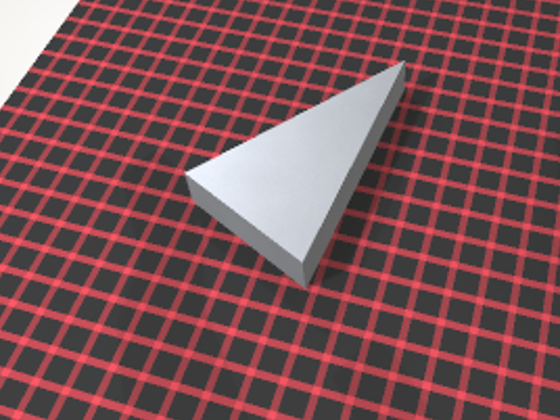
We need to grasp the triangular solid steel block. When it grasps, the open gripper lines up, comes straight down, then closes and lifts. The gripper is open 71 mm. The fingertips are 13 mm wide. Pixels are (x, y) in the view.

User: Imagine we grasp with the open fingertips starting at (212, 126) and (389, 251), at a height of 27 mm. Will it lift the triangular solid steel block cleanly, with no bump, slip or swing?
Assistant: No.
